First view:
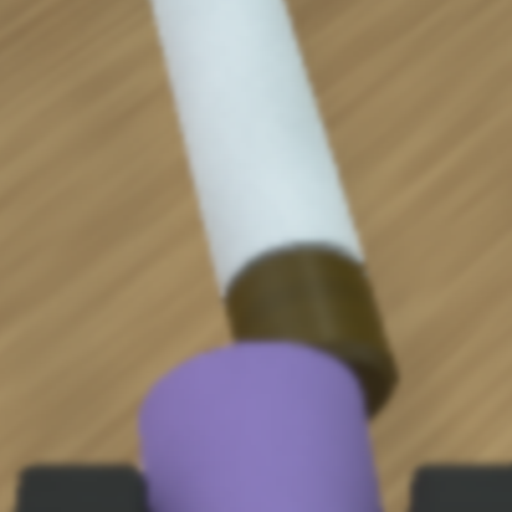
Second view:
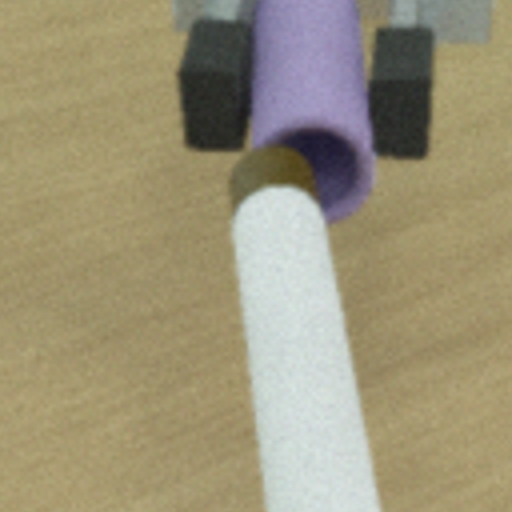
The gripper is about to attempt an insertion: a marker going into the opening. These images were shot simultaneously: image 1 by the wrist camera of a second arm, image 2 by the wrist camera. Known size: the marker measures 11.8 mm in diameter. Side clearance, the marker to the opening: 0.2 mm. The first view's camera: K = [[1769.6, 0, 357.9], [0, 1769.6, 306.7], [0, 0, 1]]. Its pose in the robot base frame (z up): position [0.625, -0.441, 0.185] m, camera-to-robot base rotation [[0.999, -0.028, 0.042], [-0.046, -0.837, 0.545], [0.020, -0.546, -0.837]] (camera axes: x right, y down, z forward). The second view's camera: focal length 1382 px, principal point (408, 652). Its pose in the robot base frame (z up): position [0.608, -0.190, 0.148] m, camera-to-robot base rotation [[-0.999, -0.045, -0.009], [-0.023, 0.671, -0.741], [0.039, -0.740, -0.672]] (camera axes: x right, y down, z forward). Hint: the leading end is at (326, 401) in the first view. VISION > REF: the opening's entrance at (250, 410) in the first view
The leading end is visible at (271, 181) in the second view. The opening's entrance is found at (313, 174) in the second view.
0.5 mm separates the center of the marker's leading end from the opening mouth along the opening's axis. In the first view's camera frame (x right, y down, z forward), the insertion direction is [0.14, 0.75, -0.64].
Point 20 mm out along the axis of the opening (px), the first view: (225, 218)
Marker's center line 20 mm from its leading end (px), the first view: (275, 215)
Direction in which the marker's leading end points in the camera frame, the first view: [0.22, 0.74, -0.63]
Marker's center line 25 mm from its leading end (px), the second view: (288, 288)
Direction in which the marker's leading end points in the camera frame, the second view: [-0.15, -0.76, 0.64]
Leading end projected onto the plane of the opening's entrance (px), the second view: (271, 179)
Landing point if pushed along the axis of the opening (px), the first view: (327, 407)
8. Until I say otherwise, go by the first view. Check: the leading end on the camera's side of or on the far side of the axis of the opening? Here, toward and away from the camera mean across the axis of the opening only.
Far side
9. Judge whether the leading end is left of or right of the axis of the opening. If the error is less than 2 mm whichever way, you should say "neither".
Right
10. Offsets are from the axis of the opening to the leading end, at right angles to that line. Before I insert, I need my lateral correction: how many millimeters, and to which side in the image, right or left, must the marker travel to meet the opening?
5.8 mm, left
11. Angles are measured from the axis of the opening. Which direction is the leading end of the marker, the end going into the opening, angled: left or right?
right
